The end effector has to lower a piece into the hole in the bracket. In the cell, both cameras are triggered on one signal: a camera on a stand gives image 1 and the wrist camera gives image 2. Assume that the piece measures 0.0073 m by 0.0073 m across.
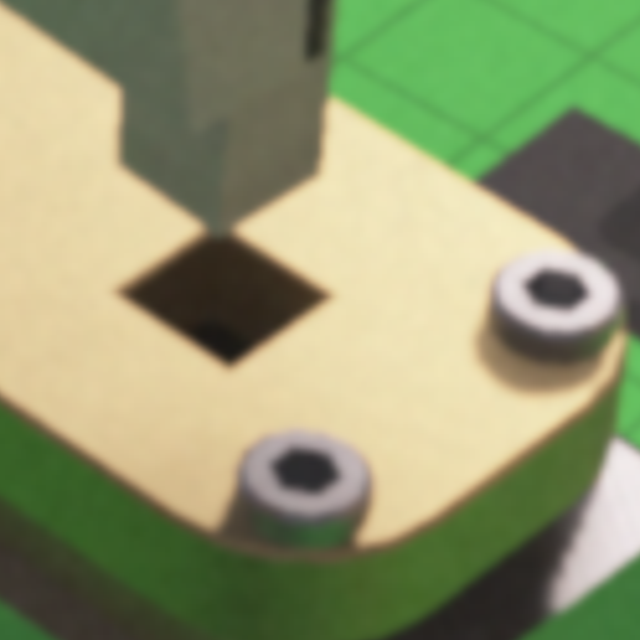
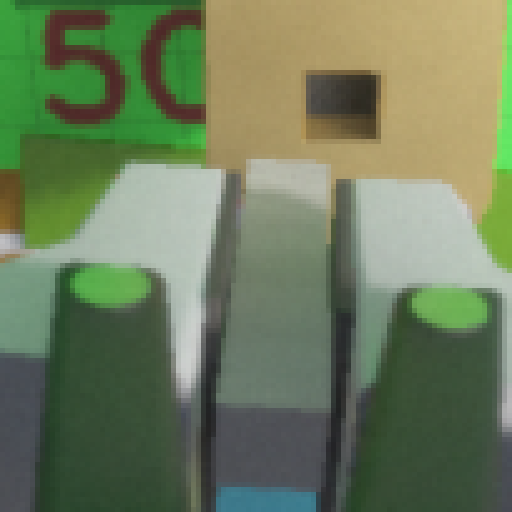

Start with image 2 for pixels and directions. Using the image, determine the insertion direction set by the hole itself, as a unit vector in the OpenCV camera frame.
[0.03, -0.33, 0.94]

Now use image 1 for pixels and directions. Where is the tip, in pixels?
[218, 170]

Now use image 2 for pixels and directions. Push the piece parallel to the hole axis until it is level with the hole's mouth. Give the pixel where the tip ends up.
[290, 135]

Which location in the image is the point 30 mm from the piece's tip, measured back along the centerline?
[274, 391]

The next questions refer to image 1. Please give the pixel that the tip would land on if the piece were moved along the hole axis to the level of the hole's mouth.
[202, 371]

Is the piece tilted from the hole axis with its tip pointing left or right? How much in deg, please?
0.0°

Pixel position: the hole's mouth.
[223, 293]

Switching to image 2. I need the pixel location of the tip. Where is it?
[287, 195]

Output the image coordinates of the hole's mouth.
[342, 108]

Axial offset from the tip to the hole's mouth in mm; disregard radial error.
13.5 mm

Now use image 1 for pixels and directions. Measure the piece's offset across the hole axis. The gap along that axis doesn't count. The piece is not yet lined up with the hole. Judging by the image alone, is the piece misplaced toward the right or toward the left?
Toward the left

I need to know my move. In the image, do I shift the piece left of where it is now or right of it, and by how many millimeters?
Right of it, 0.8 mm

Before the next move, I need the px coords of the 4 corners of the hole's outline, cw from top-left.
[118, 292], [218, 224], [329, 295], [229, 365]

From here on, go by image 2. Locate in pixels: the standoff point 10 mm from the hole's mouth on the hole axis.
[343, 149]

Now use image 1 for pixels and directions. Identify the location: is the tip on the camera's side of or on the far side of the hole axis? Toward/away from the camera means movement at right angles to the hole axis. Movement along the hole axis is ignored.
Camera's side
